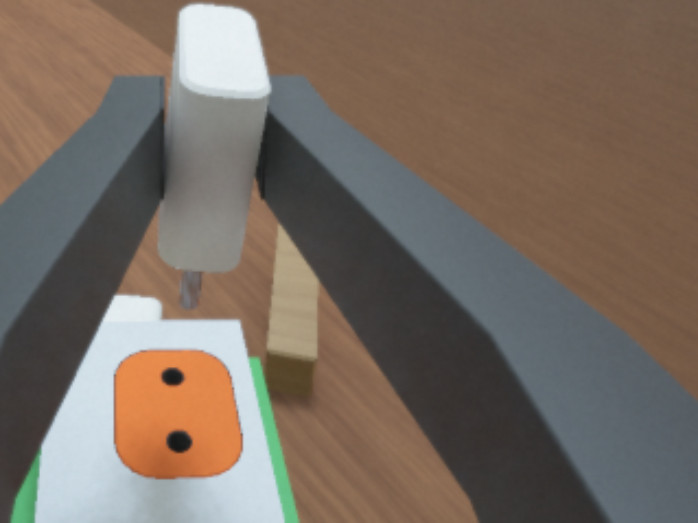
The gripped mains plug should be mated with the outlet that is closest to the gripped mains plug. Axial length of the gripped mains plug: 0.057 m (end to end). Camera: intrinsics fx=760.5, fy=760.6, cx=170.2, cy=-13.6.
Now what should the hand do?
Swing the gripped mains plug's back end 3 degrees to the left and 3 degrees away from the viewer, pivoting on its bottom. Twist it 5 degrees anticlockwise, as seen from its back end. Shift the gripped mains plug 0.5 mm to the left and 4.2 mm away from the viewer. Then guide it straight in.

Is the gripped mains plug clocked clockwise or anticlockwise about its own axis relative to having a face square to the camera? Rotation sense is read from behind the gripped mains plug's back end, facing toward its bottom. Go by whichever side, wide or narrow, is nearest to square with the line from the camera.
Anticlockwise

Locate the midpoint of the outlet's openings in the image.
[175, 407]

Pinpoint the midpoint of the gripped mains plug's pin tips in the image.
[187, 272]

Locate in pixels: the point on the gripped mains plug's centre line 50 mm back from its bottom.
[216, 73]

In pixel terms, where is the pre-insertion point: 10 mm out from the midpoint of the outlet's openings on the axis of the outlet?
[178, 374]

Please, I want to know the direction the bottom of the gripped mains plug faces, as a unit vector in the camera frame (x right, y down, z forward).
[-0.11, 0.93, 0.36]

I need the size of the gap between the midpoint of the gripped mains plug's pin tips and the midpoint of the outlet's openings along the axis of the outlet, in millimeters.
42.9 mm

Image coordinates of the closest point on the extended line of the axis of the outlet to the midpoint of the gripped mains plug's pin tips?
[186, 259]

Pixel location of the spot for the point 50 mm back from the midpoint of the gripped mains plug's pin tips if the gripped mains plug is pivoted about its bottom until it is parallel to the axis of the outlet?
[202, 65]

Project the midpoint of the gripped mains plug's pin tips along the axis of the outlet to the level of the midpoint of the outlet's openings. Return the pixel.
[176, 422]
